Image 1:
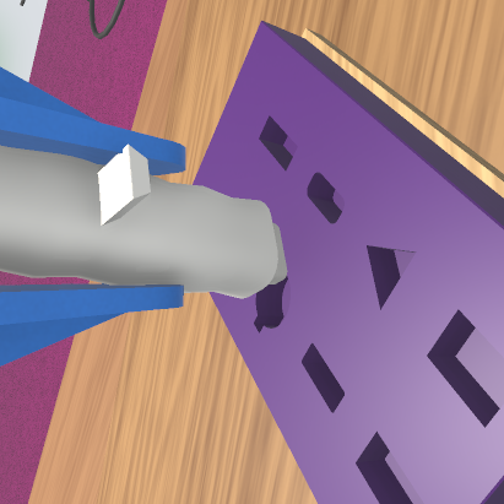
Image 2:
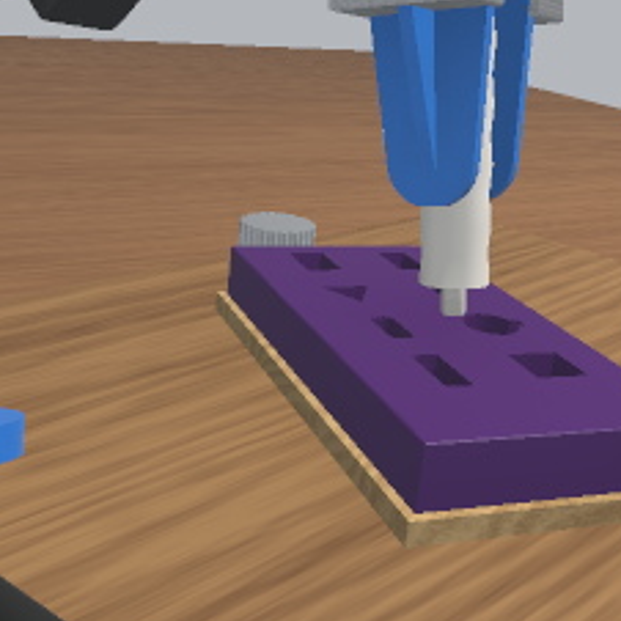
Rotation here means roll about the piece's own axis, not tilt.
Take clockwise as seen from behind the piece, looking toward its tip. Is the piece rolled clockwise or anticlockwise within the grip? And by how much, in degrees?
anticlockwise, 22 degrees
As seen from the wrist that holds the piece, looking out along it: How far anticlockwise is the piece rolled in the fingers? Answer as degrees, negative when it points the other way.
22
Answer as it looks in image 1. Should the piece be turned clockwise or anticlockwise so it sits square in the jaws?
clockwise
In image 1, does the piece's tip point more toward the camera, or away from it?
away
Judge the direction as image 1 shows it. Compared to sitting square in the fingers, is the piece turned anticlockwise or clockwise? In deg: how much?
anticlockwise, 22 degrees
